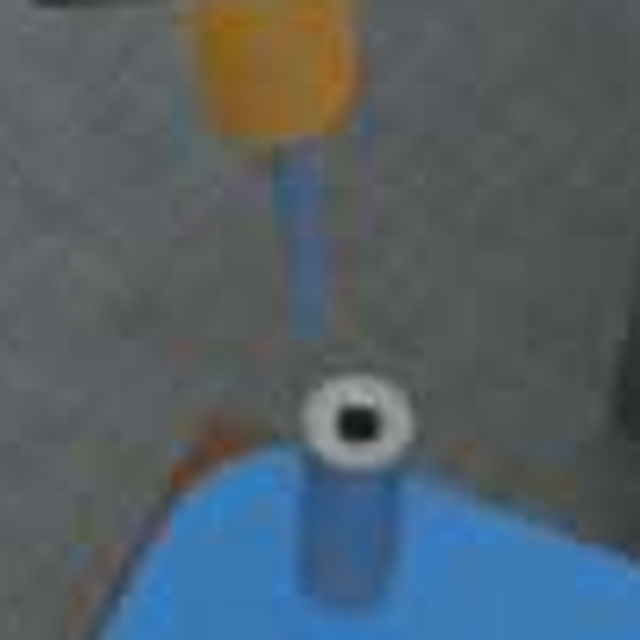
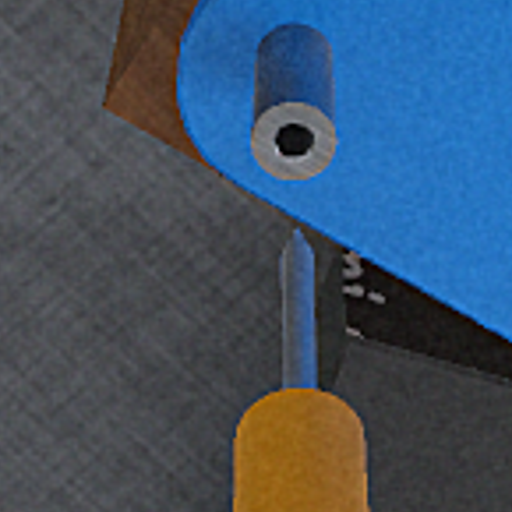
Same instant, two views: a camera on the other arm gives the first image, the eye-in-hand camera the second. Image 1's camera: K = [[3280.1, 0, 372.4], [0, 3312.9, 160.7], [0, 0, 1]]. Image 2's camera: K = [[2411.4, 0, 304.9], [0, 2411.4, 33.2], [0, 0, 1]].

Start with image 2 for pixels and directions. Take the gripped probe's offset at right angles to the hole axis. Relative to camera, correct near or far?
Near
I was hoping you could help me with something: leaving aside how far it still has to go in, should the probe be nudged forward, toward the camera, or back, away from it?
forward
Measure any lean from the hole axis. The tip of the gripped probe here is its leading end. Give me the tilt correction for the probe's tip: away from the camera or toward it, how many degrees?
Away from the camera, 7°
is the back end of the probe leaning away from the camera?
yes
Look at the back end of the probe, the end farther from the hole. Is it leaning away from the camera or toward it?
Away
